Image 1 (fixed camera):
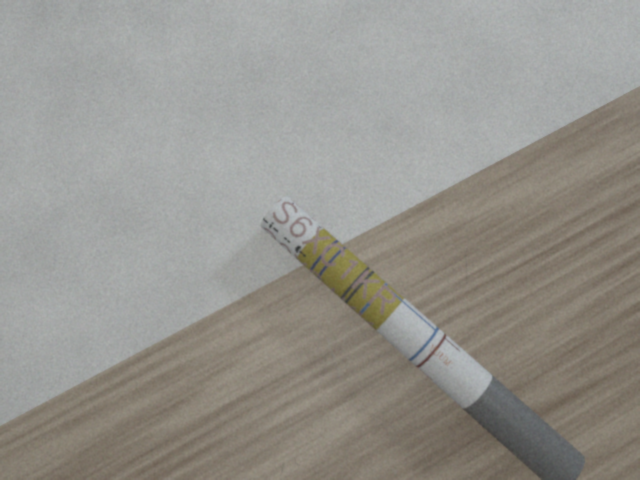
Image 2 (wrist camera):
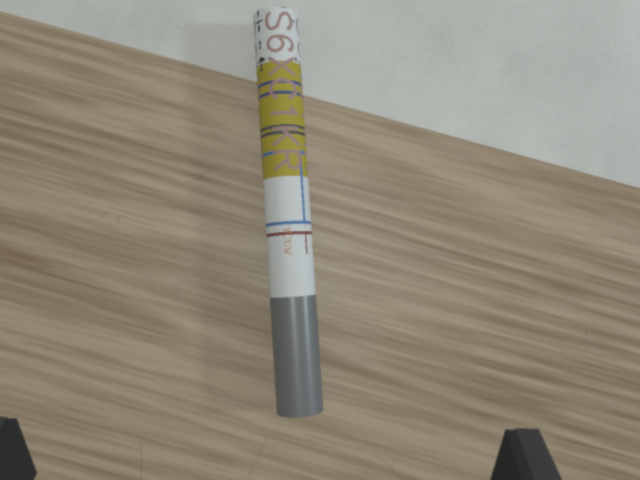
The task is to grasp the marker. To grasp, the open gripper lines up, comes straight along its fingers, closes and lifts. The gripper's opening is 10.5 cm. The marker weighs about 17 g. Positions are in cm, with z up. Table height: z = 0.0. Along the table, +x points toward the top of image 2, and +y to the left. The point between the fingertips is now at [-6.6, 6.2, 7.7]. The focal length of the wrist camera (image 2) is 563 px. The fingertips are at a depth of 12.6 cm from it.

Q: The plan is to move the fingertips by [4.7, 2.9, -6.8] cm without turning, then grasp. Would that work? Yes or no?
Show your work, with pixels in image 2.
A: Open fingertips: [46, 248] and [347, 256]
Their height above the table: 0.9 cm
Way in: clear.
The fingers overlap it by 1.5 cm from their tips.
Width at the pads: 1.7 cm
Once gripped, the pads press on it about 10° from head-on.
Weight: about 17 g
Center of mass: [287, 211]
The pads can hold that.
Answer: Yes
